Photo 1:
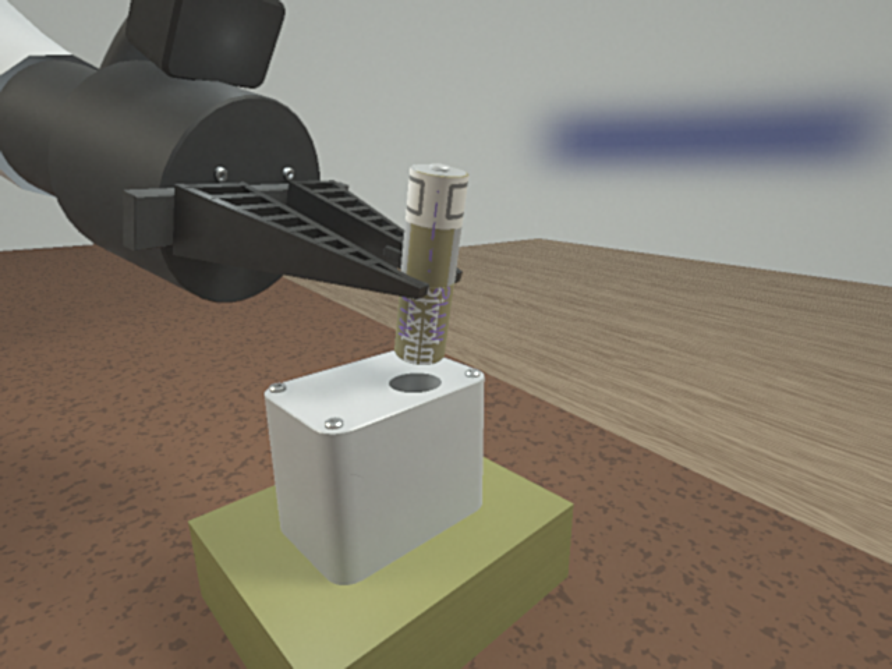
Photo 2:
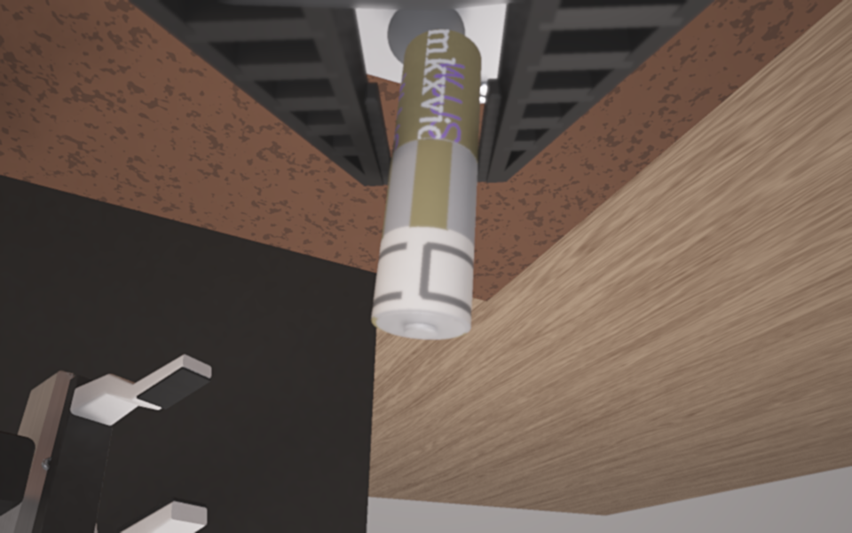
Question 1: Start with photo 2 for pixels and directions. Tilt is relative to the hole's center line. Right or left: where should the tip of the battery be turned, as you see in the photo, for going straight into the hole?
left
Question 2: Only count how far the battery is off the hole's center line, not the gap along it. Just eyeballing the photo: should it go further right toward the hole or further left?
It should go further left.
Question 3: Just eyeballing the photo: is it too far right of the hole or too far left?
It's too far right.
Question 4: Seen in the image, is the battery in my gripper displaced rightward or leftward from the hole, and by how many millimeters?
Rightward, 3.8 mm
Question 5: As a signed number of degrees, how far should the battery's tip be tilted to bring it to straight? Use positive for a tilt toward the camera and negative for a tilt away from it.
-10.8°
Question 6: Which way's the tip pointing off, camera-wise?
Toward the camera.
